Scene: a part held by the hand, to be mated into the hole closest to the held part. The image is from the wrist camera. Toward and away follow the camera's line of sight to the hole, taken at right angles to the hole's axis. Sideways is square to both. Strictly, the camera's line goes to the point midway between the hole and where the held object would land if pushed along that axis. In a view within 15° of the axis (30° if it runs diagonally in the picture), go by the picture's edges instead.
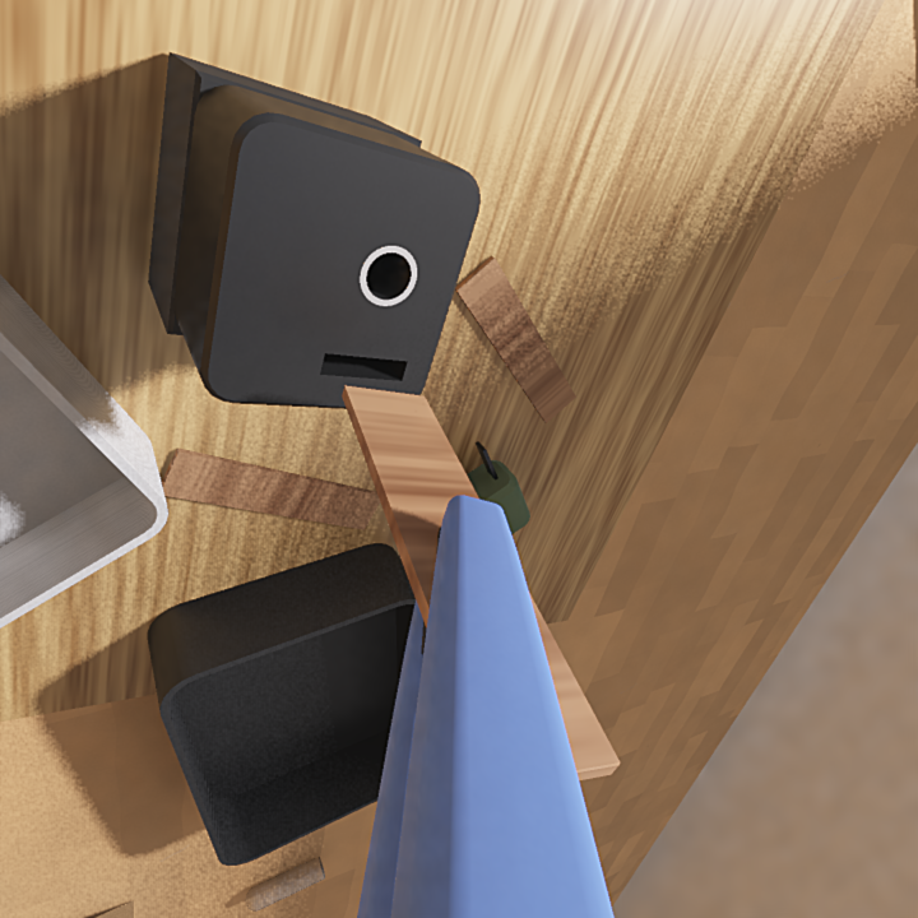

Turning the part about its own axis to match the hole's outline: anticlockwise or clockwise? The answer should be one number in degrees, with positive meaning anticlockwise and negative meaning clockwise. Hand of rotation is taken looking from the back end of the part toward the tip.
0
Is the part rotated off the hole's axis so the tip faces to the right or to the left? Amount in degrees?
9 deg right
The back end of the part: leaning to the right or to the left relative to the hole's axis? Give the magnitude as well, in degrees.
9 deg left
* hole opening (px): [365, 367]
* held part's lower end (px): [383, 395]
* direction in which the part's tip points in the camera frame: [-0.33, -0.61, 0.73]
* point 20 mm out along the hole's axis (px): [404, 415]
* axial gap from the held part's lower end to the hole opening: 12 mm
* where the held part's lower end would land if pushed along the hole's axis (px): [361, 367]
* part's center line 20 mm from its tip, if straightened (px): [428, 450]
